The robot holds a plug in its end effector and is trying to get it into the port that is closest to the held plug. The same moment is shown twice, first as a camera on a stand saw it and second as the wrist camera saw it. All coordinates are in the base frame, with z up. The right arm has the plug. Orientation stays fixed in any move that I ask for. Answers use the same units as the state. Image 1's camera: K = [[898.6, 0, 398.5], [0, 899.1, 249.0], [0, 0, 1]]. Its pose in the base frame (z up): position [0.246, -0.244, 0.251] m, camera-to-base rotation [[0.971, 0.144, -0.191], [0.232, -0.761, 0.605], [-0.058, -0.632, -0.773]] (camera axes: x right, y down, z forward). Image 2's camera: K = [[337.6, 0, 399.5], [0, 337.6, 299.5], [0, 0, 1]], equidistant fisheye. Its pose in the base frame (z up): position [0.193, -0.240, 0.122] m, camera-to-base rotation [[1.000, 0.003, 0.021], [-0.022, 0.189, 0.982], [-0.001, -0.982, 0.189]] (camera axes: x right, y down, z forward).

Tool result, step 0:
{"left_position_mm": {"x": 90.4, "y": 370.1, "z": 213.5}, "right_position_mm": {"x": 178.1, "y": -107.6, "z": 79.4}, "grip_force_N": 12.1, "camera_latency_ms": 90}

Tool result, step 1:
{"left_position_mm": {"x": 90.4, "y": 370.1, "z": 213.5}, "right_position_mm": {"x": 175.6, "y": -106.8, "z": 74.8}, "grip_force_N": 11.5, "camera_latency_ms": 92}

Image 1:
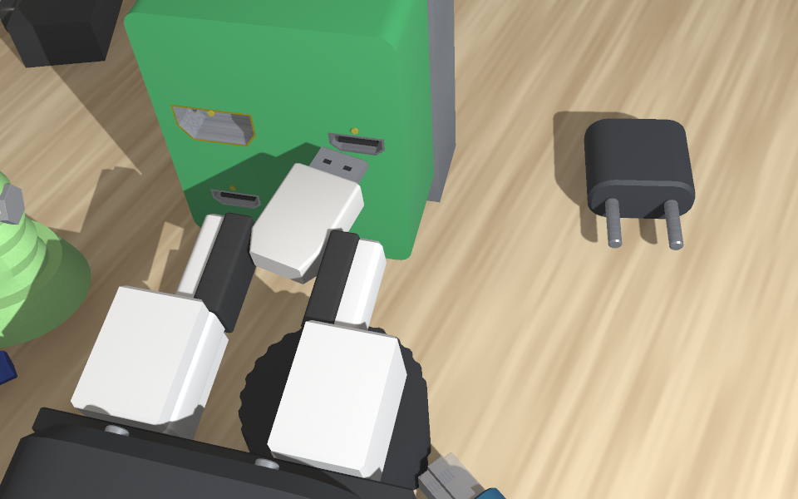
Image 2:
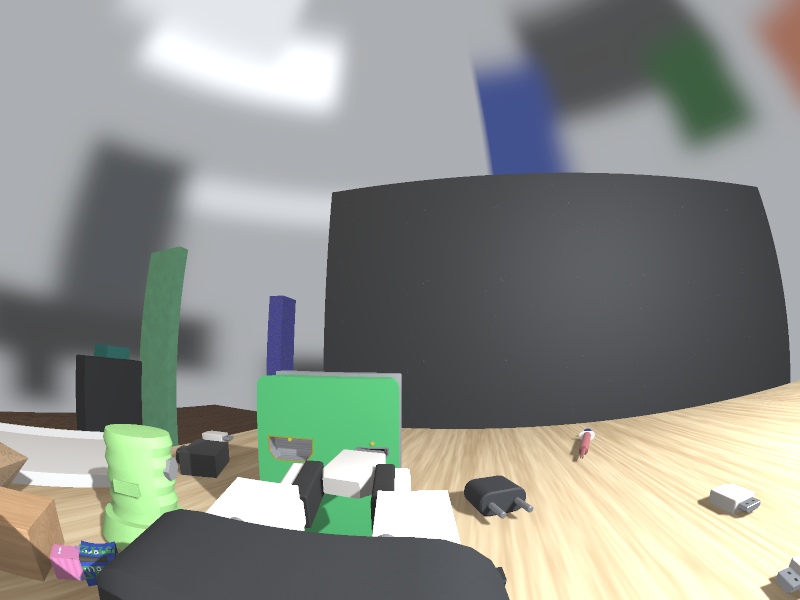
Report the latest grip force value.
11.5 N
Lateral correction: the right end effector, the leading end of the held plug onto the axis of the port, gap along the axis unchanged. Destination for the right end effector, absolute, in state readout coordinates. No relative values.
{"x": 176.4, "y": -106.8, "z": 72.8}
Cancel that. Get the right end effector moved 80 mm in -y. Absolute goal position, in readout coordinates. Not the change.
{"x": 175.6, "y": -186.8, "z": 74.8}
